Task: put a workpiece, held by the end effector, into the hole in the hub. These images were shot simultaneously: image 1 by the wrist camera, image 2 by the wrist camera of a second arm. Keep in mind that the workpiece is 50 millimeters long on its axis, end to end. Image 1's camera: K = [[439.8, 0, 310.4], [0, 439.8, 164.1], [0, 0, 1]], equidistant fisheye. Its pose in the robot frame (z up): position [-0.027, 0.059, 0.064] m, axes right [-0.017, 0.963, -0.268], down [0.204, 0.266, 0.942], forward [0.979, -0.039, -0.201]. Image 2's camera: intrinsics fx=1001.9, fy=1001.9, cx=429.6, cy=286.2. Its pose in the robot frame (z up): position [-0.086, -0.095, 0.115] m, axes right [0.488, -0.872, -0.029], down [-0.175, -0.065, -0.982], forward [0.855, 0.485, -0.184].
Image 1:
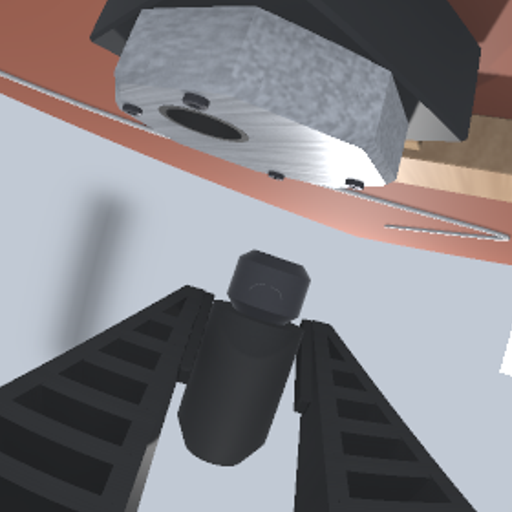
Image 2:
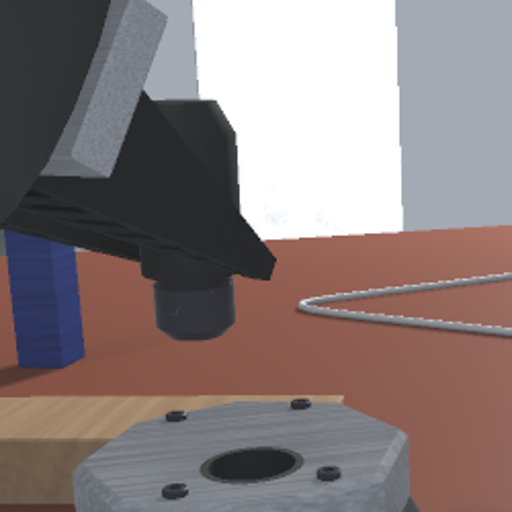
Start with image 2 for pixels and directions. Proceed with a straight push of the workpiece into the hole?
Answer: Not yet. Tilt the workpiece's rear end 3.3 deg farther from the camera, pivoting on its leading end. Shift the workpiece 9.4 mm right and 23.7 mm closer to the camera. Then slide it straight in.
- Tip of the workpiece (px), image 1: (278, 257)
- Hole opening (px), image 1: (203, 124)
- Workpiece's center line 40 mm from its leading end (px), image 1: (224, 416)
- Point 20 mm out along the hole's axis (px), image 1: (174, 214)
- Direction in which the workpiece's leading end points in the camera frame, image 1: [0.31, -0.92, 0.23]
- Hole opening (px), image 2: (252, 464)
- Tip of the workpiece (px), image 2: (196, 333)
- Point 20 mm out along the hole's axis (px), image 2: (245, 368)
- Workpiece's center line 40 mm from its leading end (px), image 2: (185, 148)
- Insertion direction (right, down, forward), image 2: [0.03, 0.98, 0.18]
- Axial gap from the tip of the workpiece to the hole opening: 22.5 mm
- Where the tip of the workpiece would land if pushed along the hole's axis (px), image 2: (204, 432)
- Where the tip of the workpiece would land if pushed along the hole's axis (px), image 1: (305, 164)
